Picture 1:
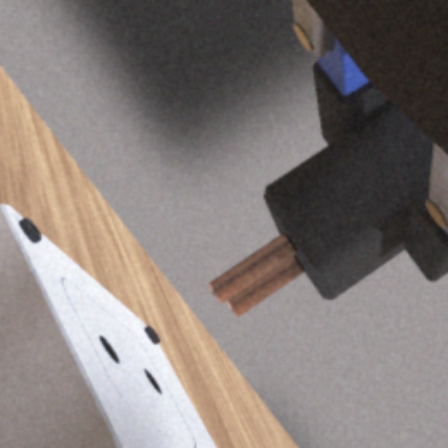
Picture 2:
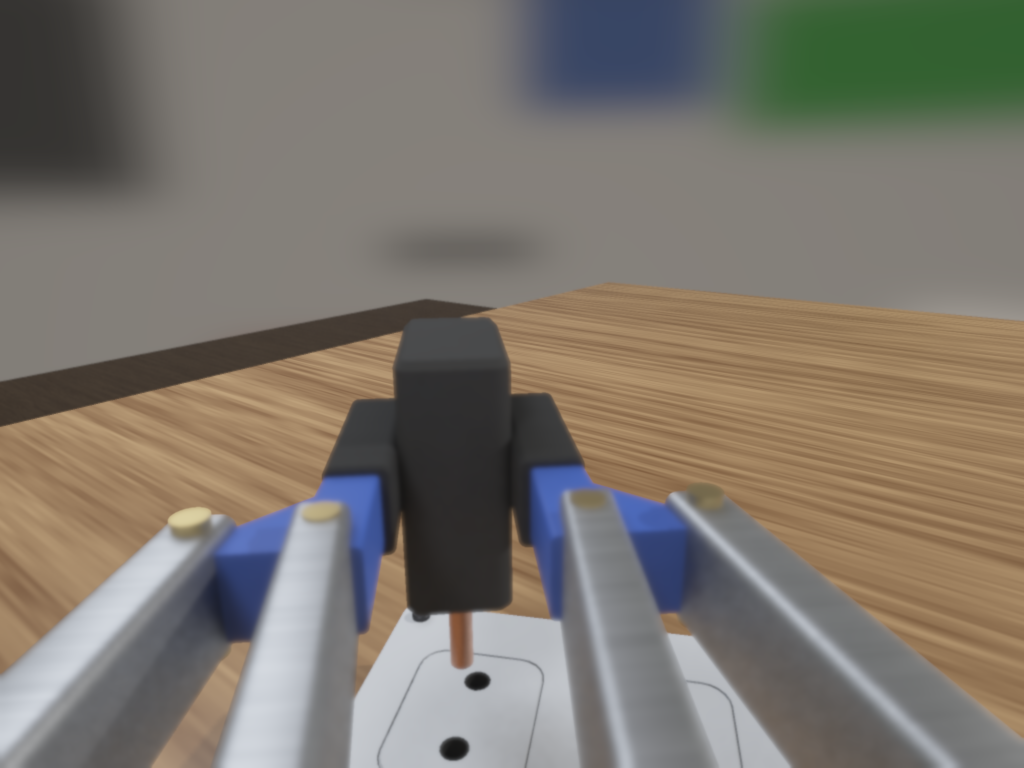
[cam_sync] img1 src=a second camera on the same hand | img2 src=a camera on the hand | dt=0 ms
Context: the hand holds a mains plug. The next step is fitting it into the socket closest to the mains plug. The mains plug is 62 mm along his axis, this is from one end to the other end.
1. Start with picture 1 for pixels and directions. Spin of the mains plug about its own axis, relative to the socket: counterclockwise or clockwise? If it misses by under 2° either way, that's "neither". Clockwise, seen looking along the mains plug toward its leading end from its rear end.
counterclockwise

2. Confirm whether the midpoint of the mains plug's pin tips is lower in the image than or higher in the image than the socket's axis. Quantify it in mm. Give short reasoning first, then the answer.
Leading end at (223, 302), socket at (132, 366)
Gap along the axis ≈ 19.7 mm
Pushed straight in, it lands at (132, 364)
Its miss has a component of 2.0 px up in the image
Scale that way ≈ 5.48 px/mm
Offset = 2.0 / 5.48 = 0.4 mm
So: higher, 0.4 mm

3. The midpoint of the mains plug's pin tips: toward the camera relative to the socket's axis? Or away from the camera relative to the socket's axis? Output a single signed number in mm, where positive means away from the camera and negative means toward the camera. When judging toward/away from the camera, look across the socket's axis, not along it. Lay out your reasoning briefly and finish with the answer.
Picture 1: leading end at (223, 302), socket at (132, 366)
Picture 2: leading end at (461, 631), socket at (466, 712)
Let g be the gap along the axis, d the offset away from picture 1's camera, and s the offset downward in picture 1
s ≈ -0.4 mm
In picture 1 it looks 19.5 mm out along the axis: 0.98 g + 0.19 d = 19.5
In picture 2 it looks 15.0 mm out along the axis: 0.73 g + 0.67 d + 0.15 s = 15.0
Solving: g = 19.7 mm, d = 1.0 mm
So: 1.0
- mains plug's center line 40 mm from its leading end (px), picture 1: (396, 184)
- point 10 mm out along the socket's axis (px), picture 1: (179, 334)
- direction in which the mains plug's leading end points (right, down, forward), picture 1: [-0.82, 0.56, -0.15]
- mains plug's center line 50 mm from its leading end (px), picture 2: (453, 401)
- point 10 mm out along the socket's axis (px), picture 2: (465, 673)
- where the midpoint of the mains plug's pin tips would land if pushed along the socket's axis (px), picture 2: (463, 709)
